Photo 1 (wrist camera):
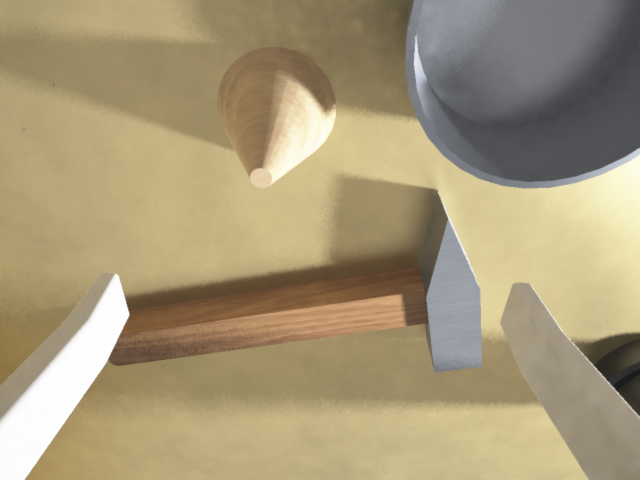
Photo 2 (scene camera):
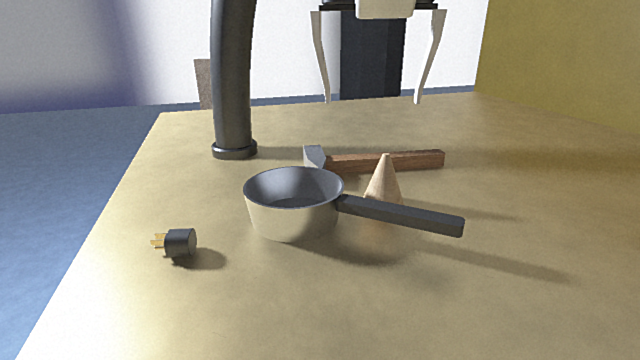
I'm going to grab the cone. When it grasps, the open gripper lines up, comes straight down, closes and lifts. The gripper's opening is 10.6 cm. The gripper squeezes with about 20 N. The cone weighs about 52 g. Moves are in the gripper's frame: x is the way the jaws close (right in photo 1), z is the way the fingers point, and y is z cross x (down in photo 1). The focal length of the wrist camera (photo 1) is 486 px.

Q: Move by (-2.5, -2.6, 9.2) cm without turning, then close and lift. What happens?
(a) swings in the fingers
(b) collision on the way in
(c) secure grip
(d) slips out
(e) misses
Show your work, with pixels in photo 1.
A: Open fingertips: (124, 90) and (389, 97)
Their height above the table: 5.2 cm
Way in: clear.
Between the pads: nothing. They close 0.5 cm to the side of it.
Answer: e
